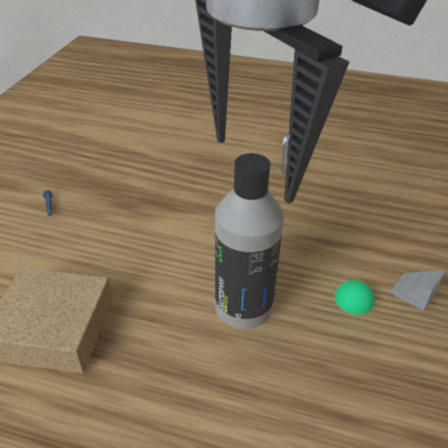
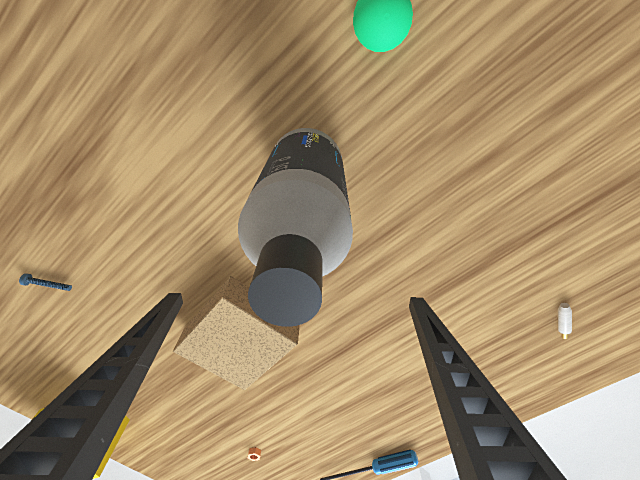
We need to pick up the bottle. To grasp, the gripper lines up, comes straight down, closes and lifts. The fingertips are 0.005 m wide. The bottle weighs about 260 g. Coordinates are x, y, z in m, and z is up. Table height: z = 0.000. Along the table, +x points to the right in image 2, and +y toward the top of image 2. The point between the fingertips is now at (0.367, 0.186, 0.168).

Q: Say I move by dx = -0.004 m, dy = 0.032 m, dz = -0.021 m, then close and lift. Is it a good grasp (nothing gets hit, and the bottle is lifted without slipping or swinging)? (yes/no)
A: no

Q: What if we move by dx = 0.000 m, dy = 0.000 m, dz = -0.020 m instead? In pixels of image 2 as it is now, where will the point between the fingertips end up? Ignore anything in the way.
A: (299, 270)

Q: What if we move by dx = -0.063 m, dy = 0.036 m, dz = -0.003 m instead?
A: (110, 211)
